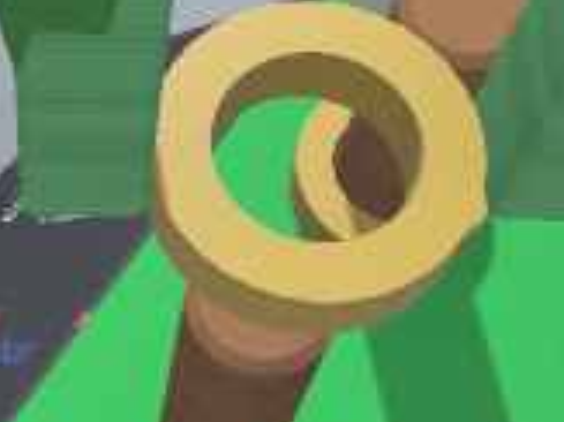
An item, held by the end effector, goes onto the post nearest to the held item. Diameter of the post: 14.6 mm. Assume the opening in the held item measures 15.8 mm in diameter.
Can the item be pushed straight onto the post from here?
Yes. It's lined up and straight, so push it straight on.
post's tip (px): (263, 297)
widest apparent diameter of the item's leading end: 322 px
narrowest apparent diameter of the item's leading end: 284 px
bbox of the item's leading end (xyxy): [144, 47, 462, 336]
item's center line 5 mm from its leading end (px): (312, 157)
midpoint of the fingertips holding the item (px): (313, 154)
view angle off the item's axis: 27°
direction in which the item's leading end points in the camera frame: [-0.01, 0.42, 0.91]
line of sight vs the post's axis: 22°
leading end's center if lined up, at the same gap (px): (301, 180)
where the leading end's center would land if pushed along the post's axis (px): (264, 301)
